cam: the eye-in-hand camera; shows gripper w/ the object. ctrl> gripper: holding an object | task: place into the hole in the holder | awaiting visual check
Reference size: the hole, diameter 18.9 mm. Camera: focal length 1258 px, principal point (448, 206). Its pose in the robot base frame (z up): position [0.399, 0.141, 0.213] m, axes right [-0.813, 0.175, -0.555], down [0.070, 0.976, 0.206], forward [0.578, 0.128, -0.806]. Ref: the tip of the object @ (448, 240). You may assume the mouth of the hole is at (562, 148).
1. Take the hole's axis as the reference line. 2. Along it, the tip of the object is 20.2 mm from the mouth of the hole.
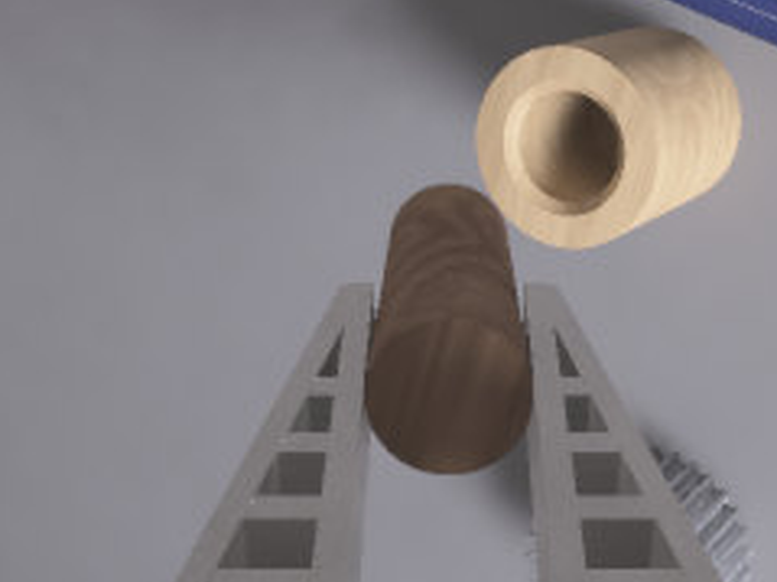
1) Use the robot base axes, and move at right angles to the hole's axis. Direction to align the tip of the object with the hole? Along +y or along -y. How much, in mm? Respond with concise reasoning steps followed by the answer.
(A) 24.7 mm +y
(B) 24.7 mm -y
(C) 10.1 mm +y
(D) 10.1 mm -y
Move down in the image ≈ -7.3 mm, along [-0.23, 0.97, 0.00]
Move farther from the camera ≈ -13.2 mm, along [0.97, 0.23, 0.00]
y: -7.3 × 0.97 + -13.2 × 0.23 = -10.1 mm
Final answer: D
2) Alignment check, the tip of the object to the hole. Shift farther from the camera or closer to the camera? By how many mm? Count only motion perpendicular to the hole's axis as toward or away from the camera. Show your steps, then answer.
Tip at (448, 240), hole at (562, 148)
Gap along the axis ≈ 20.2 mm
Pushed straight in, it lands at (515, 213)
Its miss has a component of 67.3 px farther from the camera
Scale that way ≈ 5.11 px/mm
Offset = 67.3 / 5.11 = 13.2 mm
Final answer: closer, 13.2 mm
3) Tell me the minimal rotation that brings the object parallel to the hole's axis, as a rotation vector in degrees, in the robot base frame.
[8, 33, 0]
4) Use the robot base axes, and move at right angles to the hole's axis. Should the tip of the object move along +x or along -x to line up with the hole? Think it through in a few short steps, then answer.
Move down in the image ≈ -7.3 mm, along [-0.23, 0.97, 0.00]
Move farther from the camera ≈ -13.2 mm, along [0.97, 0.23, 0.00]
x: -7.3 × -0.23 + -13.2 × 0.97 = -11.1 mm
Final answer: -x
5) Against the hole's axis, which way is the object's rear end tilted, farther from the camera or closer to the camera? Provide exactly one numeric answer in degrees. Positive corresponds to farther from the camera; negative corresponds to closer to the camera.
-31
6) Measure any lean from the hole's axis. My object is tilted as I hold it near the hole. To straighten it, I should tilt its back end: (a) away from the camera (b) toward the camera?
a
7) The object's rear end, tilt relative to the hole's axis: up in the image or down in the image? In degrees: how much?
down, 14 degrees
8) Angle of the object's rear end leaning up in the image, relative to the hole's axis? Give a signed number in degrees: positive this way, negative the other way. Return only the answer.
-14
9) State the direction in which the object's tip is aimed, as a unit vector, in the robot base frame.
[0.54, -0.13, -0.83]
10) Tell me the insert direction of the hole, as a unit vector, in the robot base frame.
[0.00, 0.00, -1.00]
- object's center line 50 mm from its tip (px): (448, 360)
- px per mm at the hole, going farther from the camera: 5.3
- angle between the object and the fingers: 16 degrees
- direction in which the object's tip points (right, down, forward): [0.00, -0.26, 0.97]
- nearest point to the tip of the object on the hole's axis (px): (497, 171)
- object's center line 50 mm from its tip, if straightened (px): (225, 332)
